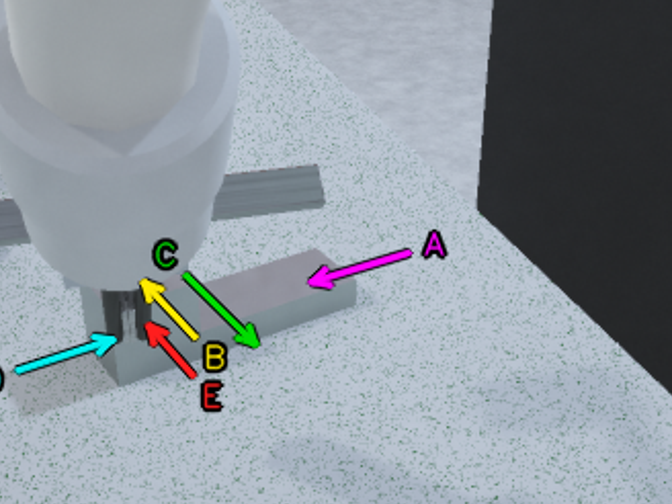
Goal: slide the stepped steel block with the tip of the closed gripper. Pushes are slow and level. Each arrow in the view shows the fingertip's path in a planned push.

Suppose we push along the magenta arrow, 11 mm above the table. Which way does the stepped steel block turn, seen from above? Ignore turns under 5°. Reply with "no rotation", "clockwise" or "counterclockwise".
no rotation
